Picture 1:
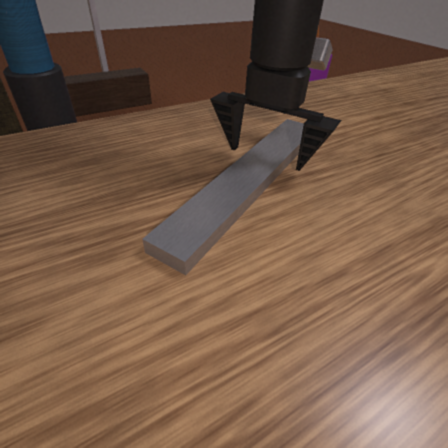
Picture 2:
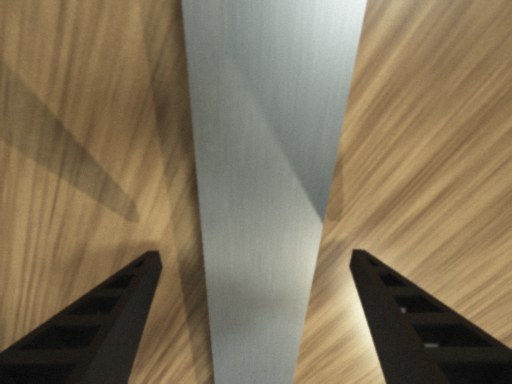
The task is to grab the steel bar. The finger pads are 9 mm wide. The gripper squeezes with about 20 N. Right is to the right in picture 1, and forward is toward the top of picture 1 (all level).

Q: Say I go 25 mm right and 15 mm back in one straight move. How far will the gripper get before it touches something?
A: About 19 mm
